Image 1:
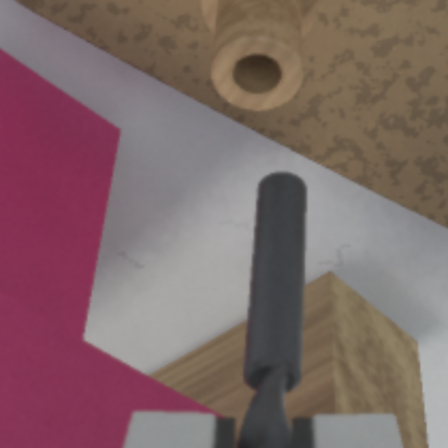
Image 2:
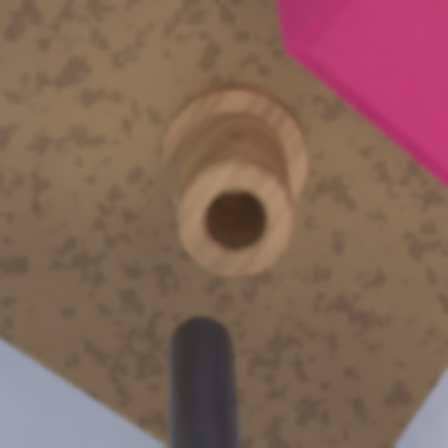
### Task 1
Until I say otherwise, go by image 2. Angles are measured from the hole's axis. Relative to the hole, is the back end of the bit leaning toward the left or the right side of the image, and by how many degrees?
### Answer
Toward the right side, 2 degrees
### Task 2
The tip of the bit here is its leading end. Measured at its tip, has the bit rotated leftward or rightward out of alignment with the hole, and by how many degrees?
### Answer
Leftward, 2°
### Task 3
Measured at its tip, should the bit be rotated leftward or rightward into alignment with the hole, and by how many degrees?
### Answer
Rightward, 2°
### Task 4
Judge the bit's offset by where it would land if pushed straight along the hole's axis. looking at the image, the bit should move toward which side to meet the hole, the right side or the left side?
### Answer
the right side
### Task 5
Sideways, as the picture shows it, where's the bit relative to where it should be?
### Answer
Too far left
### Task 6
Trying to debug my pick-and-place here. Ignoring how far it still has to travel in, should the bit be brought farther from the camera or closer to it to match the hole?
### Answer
Closer
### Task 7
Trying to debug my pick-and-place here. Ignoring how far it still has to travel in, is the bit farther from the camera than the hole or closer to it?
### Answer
Farther
